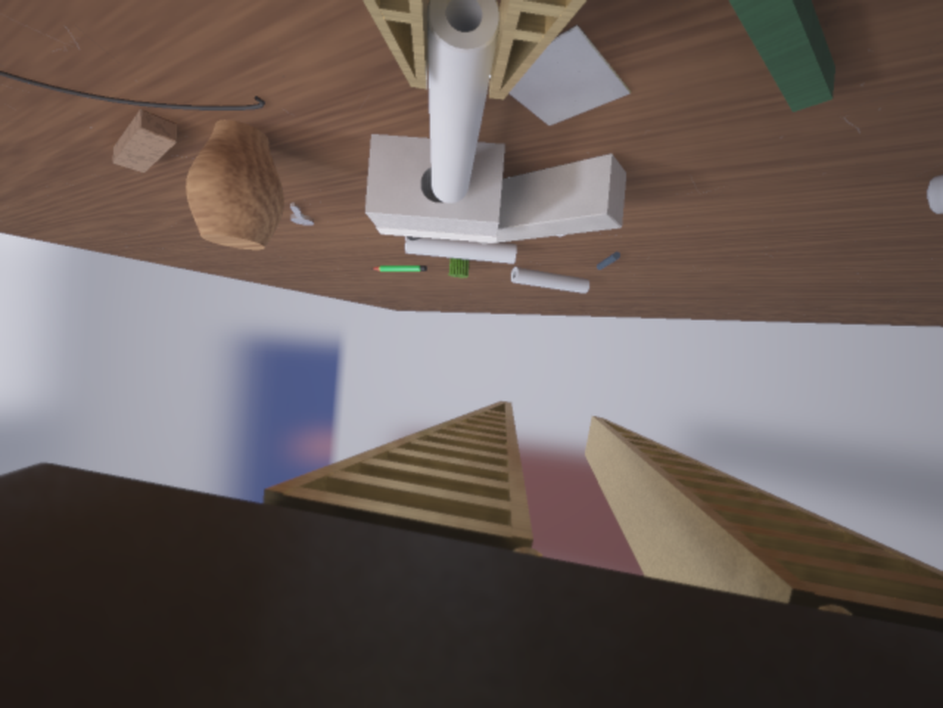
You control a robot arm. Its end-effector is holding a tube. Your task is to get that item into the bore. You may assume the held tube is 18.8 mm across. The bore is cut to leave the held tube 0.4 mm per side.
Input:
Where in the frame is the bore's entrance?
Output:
(439, 183)
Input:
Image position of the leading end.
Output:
(450, 184)
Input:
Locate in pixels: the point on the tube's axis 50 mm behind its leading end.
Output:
(454, 132)
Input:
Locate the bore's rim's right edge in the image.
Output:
(457, 180)
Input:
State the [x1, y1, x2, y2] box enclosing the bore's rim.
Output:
[420, 165, 458, 202]
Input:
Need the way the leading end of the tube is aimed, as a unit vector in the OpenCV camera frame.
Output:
[-0.09, -0.01, 1.00]
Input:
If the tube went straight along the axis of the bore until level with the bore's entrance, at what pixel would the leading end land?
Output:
(450, 185)
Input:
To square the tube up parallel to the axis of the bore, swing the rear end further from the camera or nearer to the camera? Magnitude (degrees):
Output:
Further, 1°
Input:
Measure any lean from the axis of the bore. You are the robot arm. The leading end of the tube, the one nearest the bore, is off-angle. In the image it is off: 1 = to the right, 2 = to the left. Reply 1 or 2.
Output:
2
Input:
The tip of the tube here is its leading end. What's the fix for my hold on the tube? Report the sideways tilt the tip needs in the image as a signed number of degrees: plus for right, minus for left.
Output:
5°
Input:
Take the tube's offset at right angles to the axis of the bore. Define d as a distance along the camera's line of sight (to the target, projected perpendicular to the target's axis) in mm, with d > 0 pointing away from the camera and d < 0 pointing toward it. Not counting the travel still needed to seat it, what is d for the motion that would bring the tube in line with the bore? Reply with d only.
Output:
2.0
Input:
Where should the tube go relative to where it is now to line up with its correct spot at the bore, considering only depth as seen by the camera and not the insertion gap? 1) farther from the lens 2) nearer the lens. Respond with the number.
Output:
1
